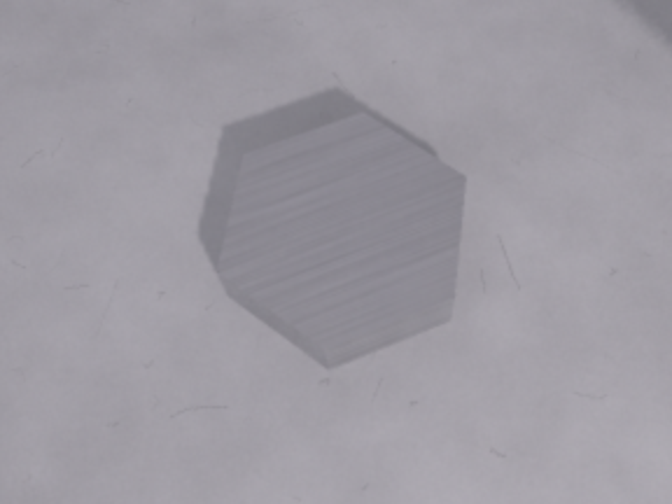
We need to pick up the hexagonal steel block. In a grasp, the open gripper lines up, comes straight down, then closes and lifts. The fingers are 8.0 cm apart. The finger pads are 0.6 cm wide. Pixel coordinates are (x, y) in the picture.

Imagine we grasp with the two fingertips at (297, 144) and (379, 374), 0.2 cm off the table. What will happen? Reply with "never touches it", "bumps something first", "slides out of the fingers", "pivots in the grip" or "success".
success
